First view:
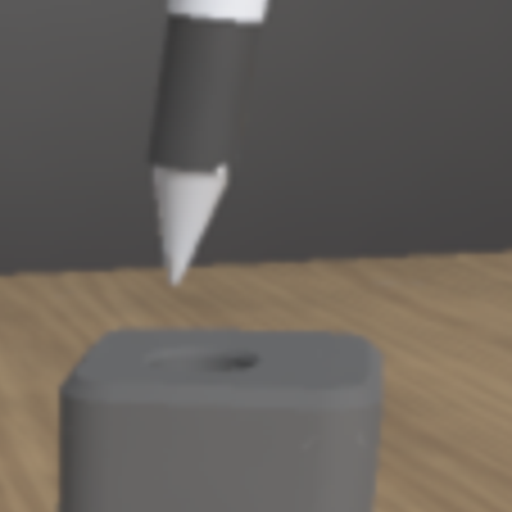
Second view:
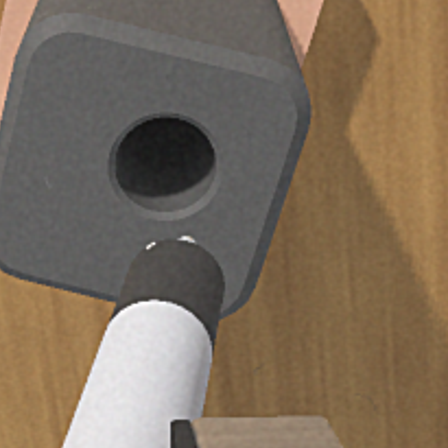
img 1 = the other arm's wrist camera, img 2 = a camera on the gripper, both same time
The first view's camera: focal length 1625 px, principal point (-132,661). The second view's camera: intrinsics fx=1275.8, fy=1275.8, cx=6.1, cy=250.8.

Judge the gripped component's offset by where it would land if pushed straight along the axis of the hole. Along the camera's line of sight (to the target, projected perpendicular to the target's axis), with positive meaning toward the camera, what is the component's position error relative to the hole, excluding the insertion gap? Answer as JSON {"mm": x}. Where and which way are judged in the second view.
{"mm": -5.9}
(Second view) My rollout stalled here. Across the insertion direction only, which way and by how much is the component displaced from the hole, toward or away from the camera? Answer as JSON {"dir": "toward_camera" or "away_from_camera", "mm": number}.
{"dir": "away_from_camera", "mm": 5.9}
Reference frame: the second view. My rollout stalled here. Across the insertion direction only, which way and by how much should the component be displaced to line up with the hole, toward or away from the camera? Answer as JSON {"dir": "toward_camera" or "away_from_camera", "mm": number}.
{"dir": "toward_camera", "mm": 5.9}
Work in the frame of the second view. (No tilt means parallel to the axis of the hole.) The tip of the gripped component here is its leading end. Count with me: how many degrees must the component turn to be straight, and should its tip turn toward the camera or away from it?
2 degrees, toward the camera.
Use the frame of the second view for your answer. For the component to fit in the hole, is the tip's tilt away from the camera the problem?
Yes
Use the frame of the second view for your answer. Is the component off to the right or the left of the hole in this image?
The right
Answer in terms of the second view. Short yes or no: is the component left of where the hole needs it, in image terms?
No
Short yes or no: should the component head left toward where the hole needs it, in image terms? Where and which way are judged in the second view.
Yes
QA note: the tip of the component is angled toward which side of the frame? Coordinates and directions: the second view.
Right
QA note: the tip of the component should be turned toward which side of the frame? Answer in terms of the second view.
Left
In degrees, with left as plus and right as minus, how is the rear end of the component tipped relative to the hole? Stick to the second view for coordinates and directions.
+6°
